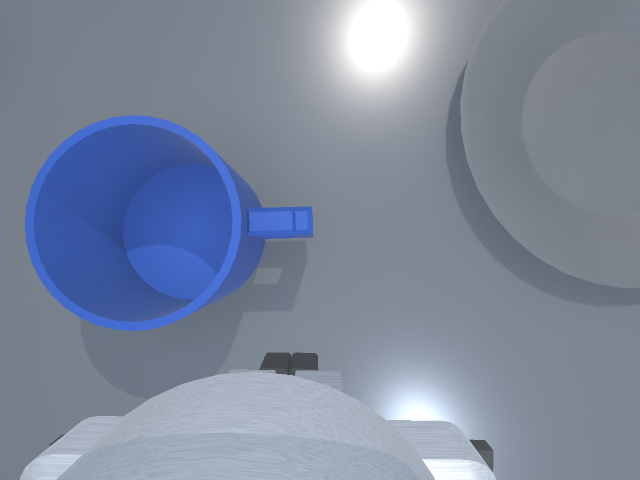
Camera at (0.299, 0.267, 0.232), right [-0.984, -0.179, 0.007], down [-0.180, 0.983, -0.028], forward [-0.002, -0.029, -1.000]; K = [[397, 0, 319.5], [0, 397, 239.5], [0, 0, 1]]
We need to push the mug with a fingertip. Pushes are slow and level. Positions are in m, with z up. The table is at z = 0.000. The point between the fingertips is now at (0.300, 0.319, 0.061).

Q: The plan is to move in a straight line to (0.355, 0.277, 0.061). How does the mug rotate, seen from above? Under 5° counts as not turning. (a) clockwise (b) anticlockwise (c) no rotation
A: c

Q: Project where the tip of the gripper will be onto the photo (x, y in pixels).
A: (183, 249)
